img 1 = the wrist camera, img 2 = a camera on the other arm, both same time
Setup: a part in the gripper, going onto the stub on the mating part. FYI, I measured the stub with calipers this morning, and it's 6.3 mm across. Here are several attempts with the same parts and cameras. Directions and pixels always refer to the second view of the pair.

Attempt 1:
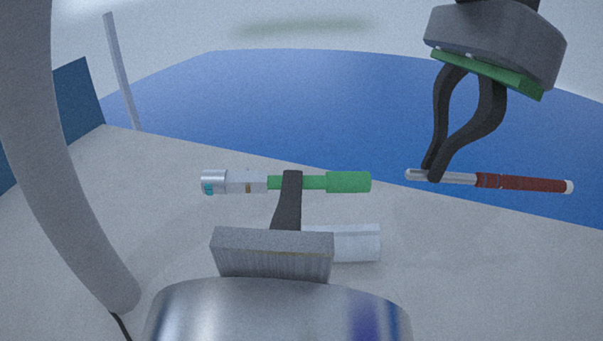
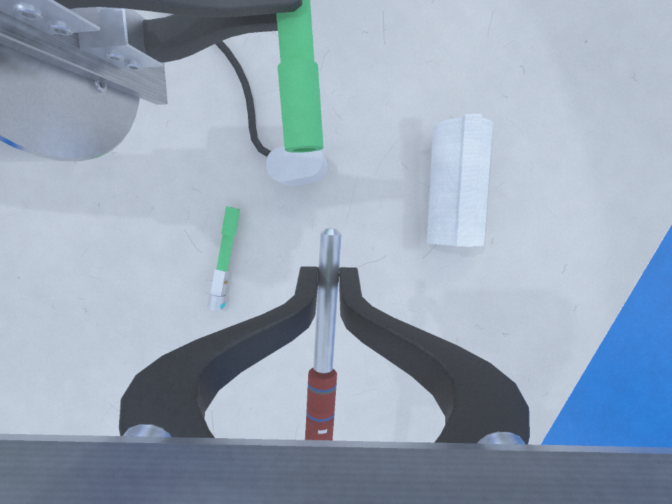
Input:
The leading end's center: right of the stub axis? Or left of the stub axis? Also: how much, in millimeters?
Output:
8.9 mm left
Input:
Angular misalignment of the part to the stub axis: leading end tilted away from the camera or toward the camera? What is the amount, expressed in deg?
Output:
1° toward
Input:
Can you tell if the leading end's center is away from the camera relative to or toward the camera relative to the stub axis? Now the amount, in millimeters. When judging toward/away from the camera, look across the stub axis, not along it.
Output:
1.9 mm away
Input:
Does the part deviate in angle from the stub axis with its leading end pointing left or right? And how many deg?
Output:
7° right
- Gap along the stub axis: 21.6 mm

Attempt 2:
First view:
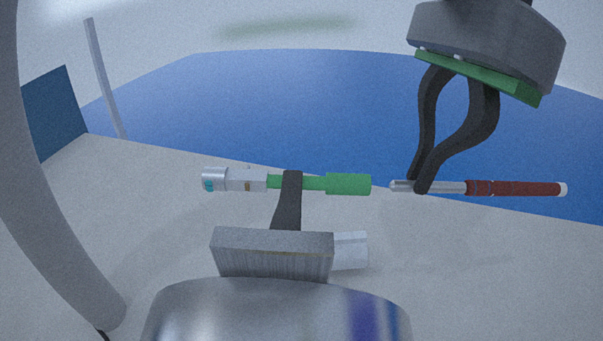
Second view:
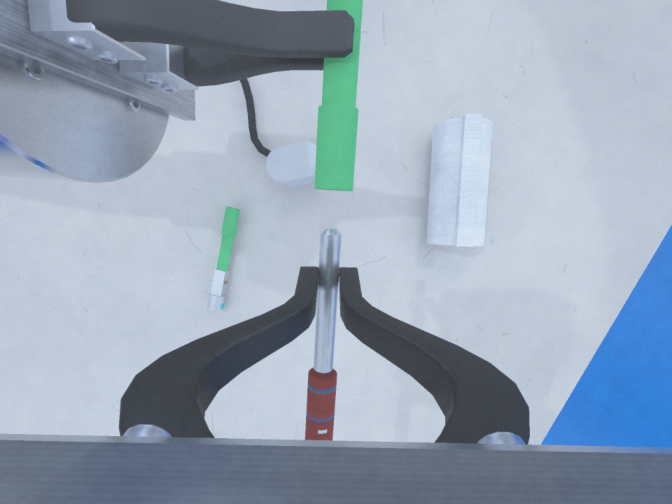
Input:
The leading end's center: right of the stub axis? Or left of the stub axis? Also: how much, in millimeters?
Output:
0.0 mm
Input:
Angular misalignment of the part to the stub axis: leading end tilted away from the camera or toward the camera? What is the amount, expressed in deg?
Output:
0°
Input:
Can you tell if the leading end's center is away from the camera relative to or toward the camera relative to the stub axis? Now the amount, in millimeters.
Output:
0.0 mm
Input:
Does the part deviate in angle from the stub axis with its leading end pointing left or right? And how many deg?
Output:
0°
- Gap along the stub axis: 11.0 mm

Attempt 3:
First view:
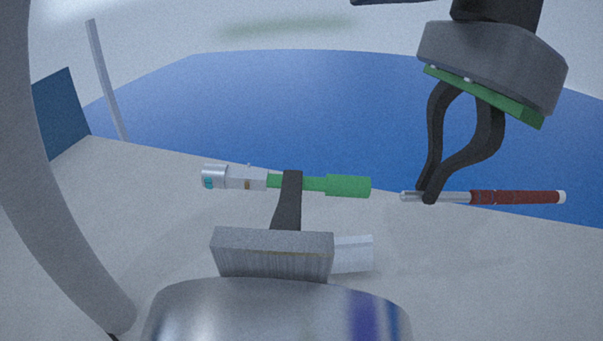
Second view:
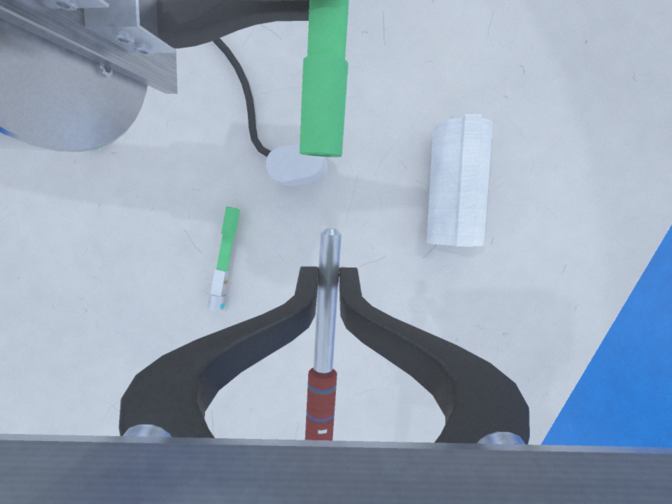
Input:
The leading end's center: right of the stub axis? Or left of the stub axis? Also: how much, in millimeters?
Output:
4.0 mm left
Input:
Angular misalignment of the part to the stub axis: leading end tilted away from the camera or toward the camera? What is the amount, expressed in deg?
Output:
2° away
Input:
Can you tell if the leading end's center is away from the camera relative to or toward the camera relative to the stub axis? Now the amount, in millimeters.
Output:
7.1 mm toward
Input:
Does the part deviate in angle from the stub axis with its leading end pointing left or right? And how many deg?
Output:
0°
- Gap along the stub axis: 19.5 mm

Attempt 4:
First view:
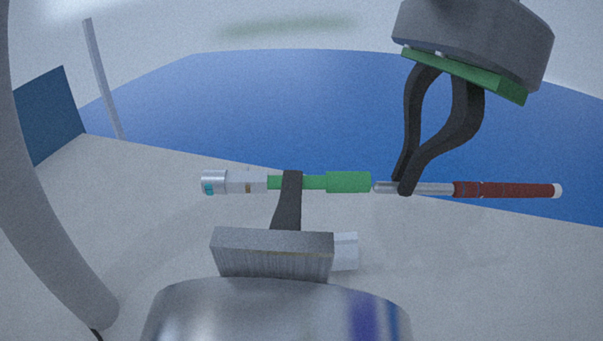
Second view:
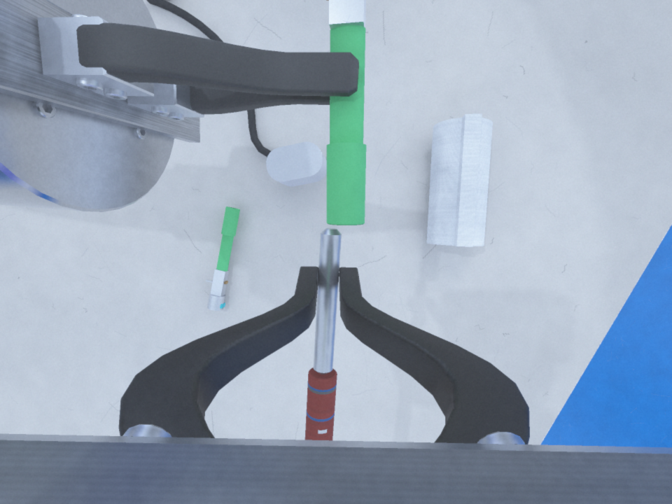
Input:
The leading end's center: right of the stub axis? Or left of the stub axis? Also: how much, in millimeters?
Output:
4.0 mm right
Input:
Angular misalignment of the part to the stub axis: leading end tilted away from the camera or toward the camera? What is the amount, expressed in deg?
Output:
1° toward
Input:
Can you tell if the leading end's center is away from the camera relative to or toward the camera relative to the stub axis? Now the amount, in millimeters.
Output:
0.5 mm toward
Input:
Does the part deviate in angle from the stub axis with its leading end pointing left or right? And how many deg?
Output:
3° right
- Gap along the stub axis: 1.7 mm

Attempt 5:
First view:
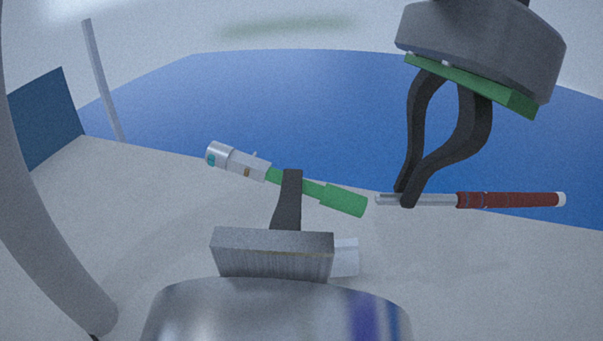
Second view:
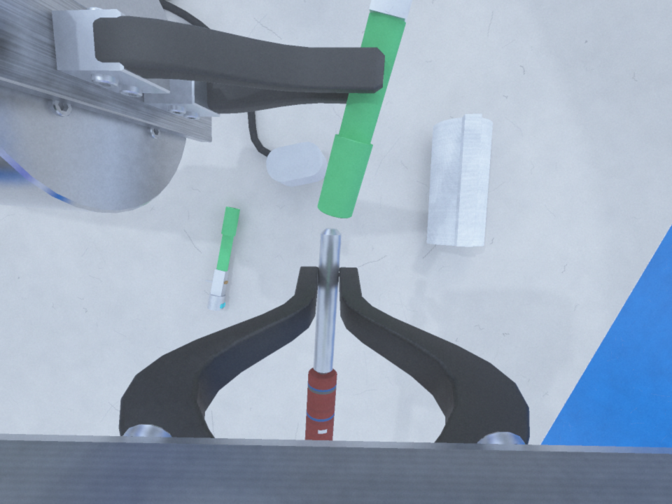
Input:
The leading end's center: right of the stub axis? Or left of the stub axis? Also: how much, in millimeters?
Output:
0.6 mm right
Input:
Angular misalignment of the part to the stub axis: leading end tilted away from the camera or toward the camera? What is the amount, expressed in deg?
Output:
14° away
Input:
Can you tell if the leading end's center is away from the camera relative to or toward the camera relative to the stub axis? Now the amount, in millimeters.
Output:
6.1 mm away
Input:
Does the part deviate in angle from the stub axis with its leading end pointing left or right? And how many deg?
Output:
11° left
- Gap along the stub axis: 4.6 mm
